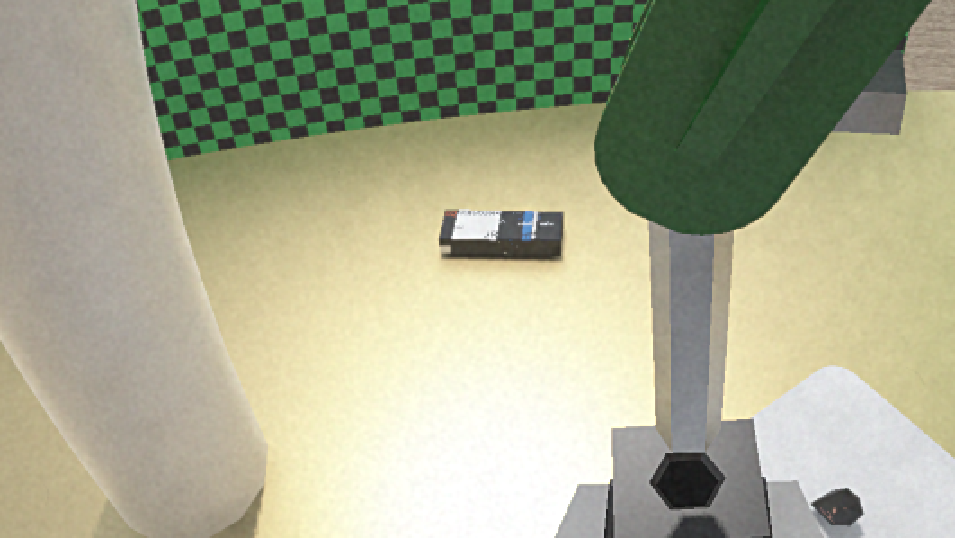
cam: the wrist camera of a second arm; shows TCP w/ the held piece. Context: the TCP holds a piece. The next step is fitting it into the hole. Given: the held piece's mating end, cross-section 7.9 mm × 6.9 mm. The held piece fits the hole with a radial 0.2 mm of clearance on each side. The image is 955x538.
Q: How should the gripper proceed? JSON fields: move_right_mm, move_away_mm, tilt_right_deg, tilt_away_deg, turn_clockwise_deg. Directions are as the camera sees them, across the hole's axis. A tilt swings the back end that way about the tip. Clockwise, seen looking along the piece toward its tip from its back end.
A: {"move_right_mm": -0.1, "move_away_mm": 0.0, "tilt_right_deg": -1, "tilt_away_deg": -1, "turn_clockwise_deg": -5}
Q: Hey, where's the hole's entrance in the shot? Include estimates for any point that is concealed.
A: (687, 480)
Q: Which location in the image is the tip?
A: (688, 430)
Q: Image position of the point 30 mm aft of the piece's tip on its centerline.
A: (691, 247)
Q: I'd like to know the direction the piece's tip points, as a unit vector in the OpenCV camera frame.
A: [0.04, 0.64, 0.77]
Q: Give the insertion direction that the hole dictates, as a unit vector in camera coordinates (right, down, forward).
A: [0.05, 0.63, 0.78]
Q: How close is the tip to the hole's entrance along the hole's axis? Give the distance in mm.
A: 11.5 mm
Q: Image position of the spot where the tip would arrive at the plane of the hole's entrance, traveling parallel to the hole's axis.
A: (688, 479)
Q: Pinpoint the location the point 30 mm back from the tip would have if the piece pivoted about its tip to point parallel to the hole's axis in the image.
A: (687, 250)
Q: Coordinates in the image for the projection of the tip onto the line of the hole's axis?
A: (687, 431)
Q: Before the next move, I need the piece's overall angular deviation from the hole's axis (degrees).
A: 1°
